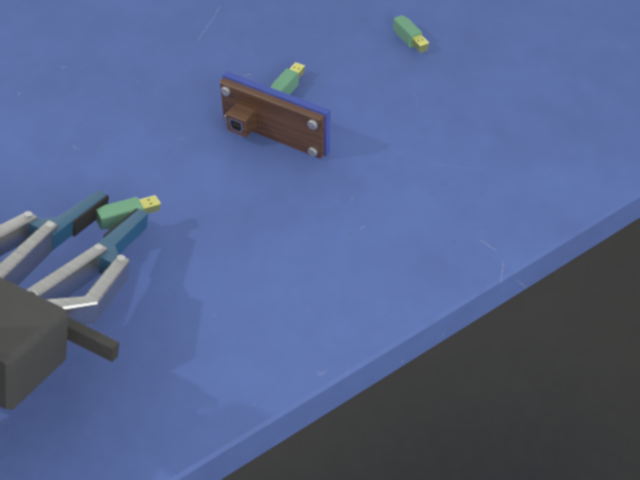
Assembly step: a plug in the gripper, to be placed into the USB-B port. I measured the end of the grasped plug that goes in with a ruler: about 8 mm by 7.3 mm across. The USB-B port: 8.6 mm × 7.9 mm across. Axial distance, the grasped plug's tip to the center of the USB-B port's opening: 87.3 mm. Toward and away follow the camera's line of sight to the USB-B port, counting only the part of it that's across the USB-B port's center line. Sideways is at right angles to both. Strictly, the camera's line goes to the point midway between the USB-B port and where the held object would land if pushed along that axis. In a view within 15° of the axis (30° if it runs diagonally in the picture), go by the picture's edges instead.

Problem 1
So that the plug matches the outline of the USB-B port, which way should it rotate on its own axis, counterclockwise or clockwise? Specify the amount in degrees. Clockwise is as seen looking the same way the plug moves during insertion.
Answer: Can't tell exactly from this view: somewhere between 6.0 degrees clockwise and 27.0 degrees counterclockwise. A closer look or another angle would help.
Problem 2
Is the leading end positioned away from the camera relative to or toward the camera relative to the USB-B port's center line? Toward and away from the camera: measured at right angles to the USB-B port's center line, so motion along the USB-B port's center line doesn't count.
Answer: Toward
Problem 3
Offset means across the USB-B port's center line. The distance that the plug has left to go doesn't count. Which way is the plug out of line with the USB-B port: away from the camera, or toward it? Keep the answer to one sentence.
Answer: It is out of line toward the camera.
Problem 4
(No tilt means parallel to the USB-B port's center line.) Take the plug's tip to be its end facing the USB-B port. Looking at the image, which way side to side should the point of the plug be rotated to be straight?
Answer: Left
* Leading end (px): (158, 203)
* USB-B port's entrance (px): (236, 125)
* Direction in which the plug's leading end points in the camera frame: [0.85, -0.27, 0.46]
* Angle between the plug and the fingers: 34.2 degrees
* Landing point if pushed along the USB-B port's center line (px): (235, 123)
